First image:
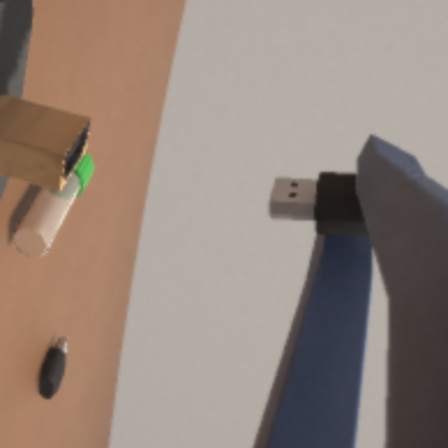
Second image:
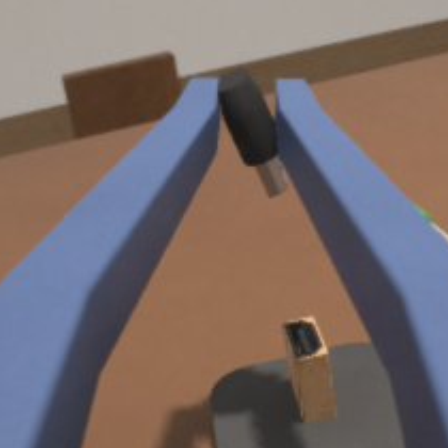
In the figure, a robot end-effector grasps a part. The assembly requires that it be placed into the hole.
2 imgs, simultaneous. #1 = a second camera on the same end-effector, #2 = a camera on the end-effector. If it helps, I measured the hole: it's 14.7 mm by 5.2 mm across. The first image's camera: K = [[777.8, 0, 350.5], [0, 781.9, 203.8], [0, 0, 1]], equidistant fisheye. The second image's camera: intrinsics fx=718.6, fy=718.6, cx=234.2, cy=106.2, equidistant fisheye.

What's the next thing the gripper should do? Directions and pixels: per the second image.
Swing the part's tail end 14 deg to the right and 3 deg further from the camera, pivoting on its leading end. Roll it 8 deg anticlockwise, as seen from its tail end. Shift the part 2.9 mm nearer to the camera. Then push it straight in.
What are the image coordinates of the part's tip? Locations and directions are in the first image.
(272, 199)
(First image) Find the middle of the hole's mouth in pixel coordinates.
(75, 153)
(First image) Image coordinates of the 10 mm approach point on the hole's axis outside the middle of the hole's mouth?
(123, 166)
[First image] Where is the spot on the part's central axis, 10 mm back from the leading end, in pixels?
(321, 201)
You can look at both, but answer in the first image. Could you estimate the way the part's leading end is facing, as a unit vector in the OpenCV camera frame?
[-1.00, -0.06, -0.03]
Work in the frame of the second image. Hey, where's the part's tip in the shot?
(277, 182)
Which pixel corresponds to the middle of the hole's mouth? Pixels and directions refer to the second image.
(303, 337)
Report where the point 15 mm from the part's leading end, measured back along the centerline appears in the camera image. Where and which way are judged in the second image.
(251, 125)
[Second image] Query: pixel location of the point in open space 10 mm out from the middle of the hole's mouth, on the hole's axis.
(298, 303)
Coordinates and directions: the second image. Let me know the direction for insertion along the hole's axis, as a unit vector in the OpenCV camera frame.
[0.17, 0.95, 0.24]
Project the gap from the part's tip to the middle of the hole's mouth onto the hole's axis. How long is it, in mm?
40.5 mm
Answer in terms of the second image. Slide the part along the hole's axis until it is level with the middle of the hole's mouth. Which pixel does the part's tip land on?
(301, 331)
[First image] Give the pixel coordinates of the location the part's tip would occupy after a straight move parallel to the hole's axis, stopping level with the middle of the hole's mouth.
(79, 147)
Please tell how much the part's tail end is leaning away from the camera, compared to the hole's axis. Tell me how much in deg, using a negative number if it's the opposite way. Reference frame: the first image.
-8
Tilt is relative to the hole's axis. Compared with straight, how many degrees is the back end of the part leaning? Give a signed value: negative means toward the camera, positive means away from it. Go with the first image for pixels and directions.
-8°
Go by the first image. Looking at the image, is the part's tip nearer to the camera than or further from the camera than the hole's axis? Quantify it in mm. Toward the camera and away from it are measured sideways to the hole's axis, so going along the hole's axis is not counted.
2.6 mm further
